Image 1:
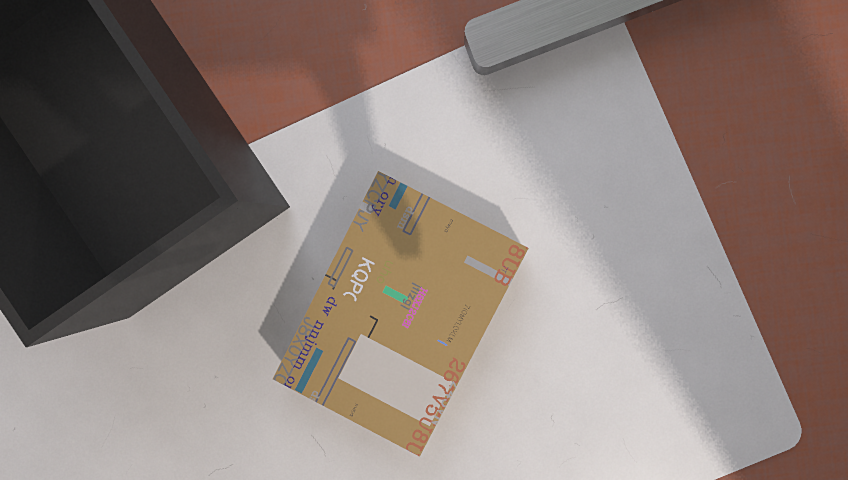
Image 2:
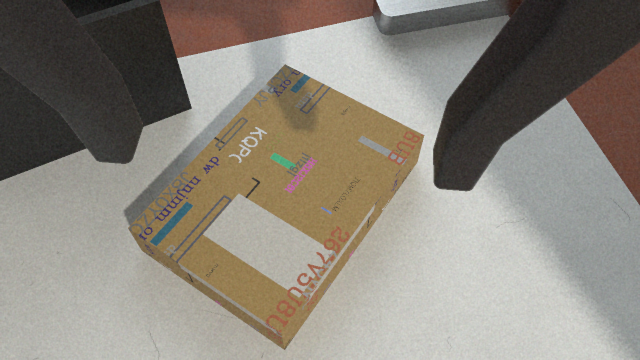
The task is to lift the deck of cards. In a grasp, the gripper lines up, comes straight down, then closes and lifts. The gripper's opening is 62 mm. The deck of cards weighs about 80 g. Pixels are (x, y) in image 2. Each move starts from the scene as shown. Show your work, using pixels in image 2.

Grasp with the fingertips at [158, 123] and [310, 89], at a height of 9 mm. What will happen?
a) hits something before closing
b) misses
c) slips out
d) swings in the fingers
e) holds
Way in: a finger hits the tray at [74, 27].
Answer: a

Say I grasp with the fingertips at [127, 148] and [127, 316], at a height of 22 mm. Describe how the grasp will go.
Way in: clear.
Between the pads: nothing. They close 4 mm short of it.
Answer: The fingers miss it, and close on air.
